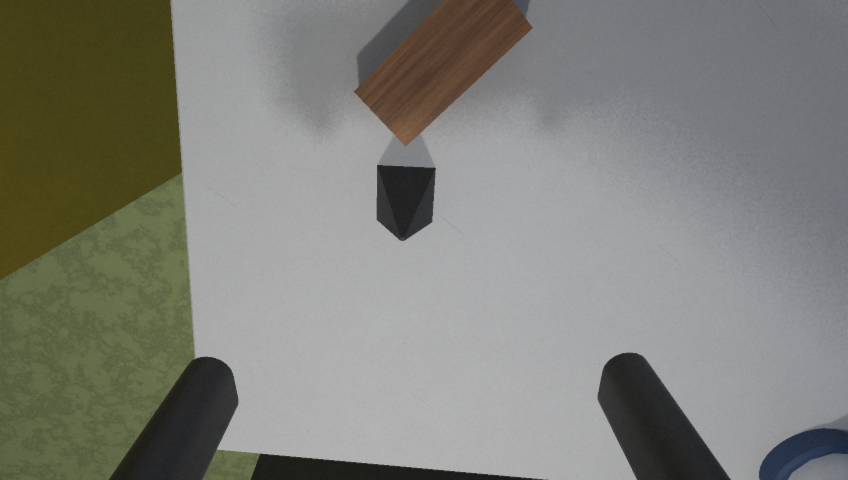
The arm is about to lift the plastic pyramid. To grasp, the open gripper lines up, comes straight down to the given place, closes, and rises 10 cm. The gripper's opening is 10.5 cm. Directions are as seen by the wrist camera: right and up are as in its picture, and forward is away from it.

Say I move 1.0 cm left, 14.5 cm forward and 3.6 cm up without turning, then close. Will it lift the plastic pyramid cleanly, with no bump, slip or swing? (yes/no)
no
